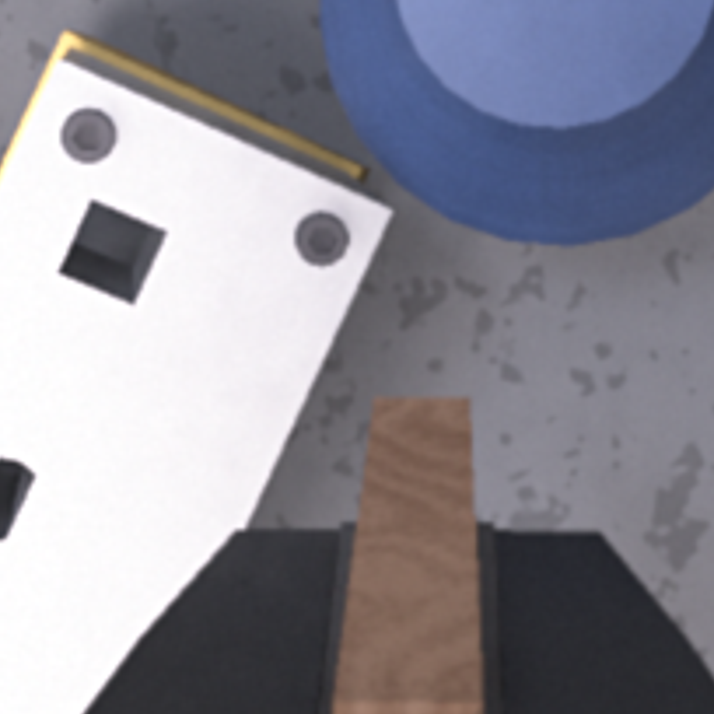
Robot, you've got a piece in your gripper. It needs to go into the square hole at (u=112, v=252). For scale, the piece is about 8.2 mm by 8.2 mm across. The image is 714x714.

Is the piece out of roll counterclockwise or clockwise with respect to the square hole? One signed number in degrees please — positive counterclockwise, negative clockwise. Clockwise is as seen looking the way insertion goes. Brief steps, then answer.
Across its tip, its midline runs from [380, 439] to [464, 440]
Matched to the square hole, that would run from [384, 422] to [460, 457]
So it's rolled about 26° counterclockwise
Answer: 26
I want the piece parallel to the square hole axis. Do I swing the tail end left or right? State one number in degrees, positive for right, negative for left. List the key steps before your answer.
Tip at [422, 440]
30 mm back along its center line: [415, 603]
If it were straight, that would be at [501, 563]
The difference has a component of 84.5 px left
At about 14.53 px/mm, that's 84.5 / 14.53 = 5.8 mm
Its tail end leans asin(5.8 / 30) = 11° that way, so its tip points right
Answer: 11
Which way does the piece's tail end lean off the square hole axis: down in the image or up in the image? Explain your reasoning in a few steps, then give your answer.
Tip at [422, 440]
30 mm back along its center line: [415, 603]
If it were straight, that would be at [501, 563]
The difference has a component of 37.8 px down in the image
At about 14.2 px/mm, that's 37.8 / 14.2 = 2.7 mm
Its tail end leans asin(2.7 / 30) = 5° that way, so its tip points up in the image
Answer: Down
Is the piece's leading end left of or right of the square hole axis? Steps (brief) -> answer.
Tip at [422, 440], square hole at [112, 252]
Gap along the axis ≈ 28.1 mm
Pushed straight in, it lands at [373, 363]
Its miss has a component of 259.1 px right
Scale that way ≈ 9.98 px/mm
Offset = 259.1 / 9.98 = 26.0 mm
Answer: Right
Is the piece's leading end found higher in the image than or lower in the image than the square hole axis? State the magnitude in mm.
12.4 mm lower
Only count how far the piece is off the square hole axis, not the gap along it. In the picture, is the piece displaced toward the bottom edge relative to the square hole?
Yes
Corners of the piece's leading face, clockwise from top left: [380, 400], [464, 400], [464, 479], [380, 479]
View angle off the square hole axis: 10 deg
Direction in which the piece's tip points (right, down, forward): [0.02, -0.22, 0.98]
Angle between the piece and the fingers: 7 deg
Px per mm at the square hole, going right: 10.3
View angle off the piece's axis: 21 deg
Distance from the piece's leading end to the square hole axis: 28.7 mm
